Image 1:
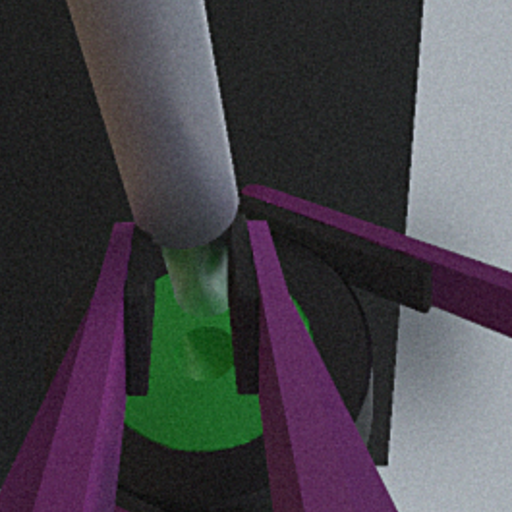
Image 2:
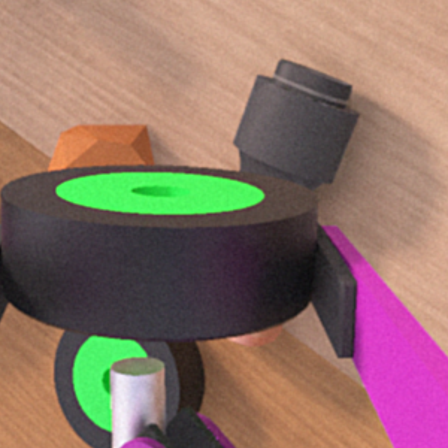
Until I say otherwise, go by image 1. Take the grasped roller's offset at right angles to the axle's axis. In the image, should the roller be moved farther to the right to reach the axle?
Yes

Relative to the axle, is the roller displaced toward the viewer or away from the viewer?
Toward the viewer

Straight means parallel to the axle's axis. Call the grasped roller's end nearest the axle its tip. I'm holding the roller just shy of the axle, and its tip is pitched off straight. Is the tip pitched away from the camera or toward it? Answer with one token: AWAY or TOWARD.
AWAY

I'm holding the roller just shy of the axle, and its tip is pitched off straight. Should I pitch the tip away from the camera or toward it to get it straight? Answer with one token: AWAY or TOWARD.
TOWARD
